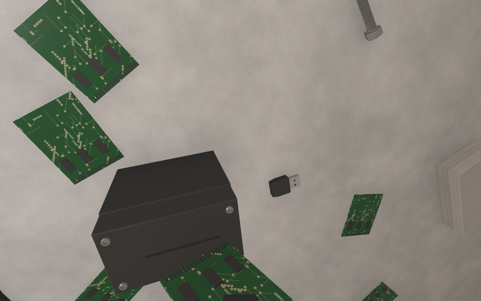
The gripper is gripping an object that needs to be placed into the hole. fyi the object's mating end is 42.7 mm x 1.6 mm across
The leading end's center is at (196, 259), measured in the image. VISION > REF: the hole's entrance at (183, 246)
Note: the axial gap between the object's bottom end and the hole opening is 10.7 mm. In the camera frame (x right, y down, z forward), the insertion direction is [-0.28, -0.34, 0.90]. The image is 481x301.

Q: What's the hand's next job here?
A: Swing the object's back end 26° left and 3° to the near side, pivoting on its leading end. Turn it 8° counterclockwise, as seen from its back end. Move the object 6.1 mm left and 1.4 mm to the near side. Then guide it straight in.
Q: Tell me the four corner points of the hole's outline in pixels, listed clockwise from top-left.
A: (144, 256), (219, 235), (219, 237), (145, 258)
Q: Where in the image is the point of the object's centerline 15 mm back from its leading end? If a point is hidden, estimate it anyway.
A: (212, 277)
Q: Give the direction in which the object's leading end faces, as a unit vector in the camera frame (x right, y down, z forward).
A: [-0.67, -0.30, 0.68]
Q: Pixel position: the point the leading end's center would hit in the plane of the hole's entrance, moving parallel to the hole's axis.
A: (194, 246)
